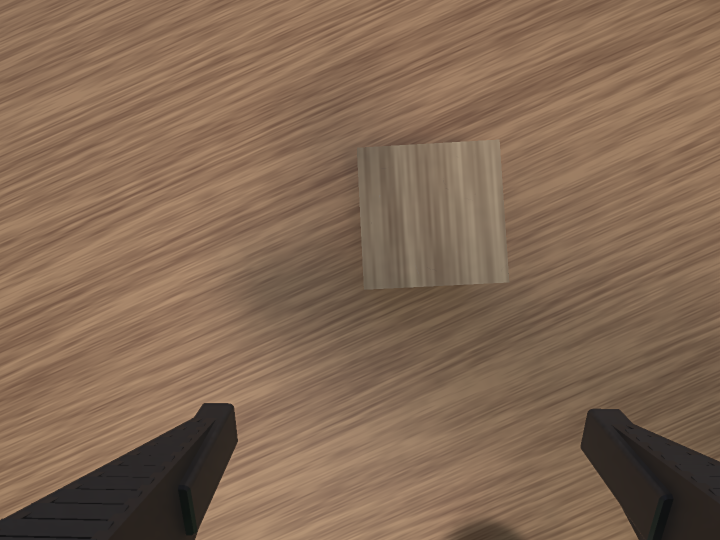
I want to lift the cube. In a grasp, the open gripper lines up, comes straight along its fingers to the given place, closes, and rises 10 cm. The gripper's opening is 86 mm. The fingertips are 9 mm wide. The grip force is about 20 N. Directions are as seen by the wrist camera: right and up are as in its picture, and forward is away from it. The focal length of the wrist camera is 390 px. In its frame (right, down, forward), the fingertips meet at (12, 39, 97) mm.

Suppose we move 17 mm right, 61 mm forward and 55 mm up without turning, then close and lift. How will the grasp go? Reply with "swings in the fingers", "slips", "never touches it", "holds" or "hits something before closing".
holds

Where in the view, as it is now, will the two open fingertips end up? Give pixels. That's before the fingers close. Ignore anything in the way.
(325, 229) and (539, 230)

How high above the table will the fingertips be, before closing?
48 mm
